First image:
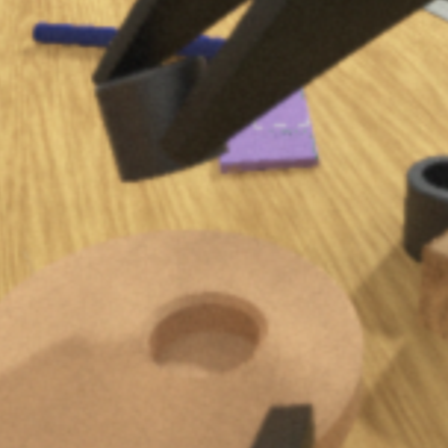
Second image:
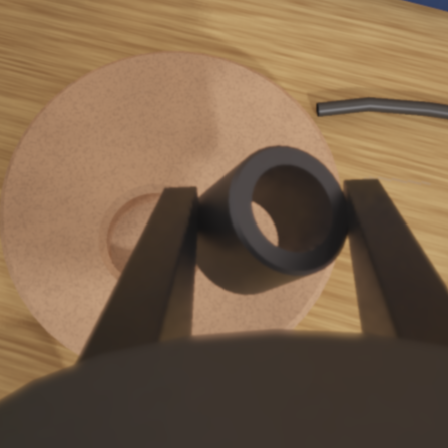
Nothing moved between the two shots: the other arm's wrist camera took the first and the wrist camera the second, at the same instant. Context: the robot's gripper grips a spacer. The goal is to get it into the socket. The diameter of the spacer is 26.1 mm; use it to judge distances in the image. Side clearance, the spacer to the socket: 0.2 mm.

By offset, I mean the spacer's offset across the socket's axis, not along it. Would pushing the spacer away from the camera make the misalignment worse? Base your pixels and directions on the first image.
Yes
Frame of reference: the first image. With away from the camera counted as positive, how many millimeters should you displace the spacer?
-24 mm
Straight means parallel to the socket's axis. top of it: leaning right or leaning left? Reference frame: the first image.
left
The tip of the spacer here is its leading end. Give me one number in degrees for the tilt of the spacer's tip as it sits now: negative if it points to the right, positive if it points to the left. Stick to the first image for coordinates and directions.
-9°
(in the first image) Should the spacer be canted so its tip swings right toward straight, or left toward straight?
Left
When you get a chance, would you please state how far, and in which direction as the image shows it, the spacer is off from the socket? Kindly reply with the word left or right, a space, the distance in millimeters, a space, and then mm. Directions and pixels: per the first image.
left 1 mm
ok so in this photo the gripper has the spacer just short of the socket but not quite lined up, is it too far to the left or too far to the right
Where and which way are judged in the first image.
too far to the left
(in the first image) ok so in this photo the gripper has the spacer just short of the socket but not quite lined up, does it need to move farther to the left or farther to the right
farther to the right
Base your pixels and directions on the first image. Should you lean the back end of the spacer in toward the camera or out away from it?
toward
